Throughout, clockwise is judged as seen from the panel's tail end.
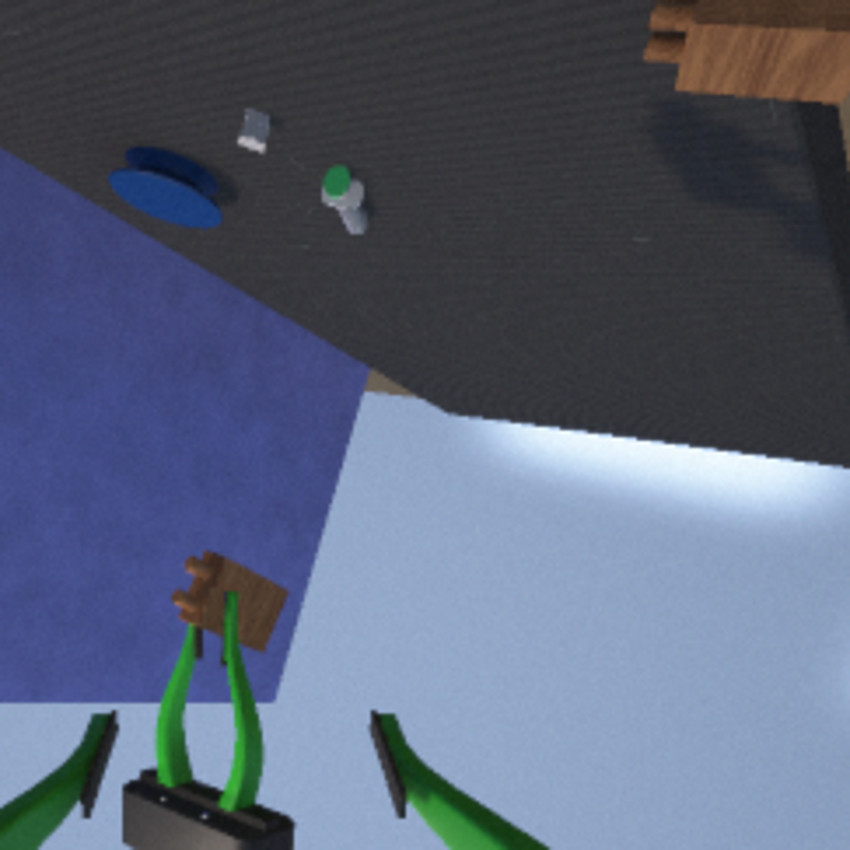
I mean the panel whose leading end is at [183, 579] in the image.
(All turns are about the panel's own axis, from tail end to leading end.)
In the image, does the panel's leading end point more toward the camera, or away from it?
Toward
